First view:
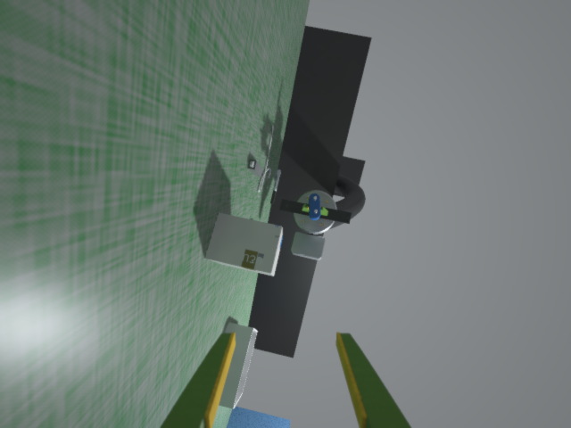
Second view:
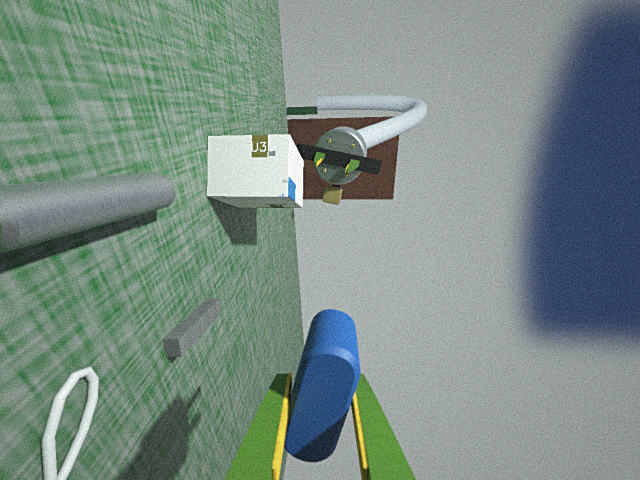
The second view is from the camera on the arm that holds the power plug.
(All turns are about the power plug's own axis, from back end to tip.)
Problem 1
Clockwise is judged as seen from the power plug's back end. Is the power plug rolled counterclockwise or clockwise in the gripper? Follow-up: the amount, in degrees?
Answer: Clockwise, 15.3°

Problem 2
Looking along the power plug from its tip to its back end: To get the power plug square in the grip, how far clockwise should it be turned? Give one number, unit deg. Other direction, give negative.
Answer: 15.3
